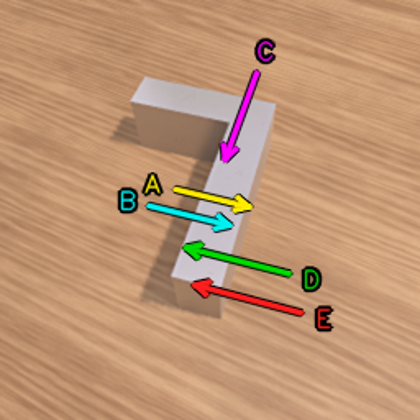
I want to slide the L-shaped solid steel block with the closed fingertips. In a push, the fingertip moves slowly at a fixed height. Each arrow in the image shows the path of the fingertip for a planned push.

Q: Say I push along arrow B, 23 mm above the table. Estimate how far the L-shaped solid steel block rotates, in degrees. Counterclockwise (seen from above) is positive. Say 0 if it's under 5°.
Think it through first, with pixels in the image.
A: The push goes from [149, 205] to [229, 225].
In the image, it goes mostly right.
The center of mass is at [215, 170]. Projected to the push's height, it's at [215, 160].
The push's line passes below the center of mass.
Pushing right, below the center of mass, turns it counterclockwise.
Answer: 20
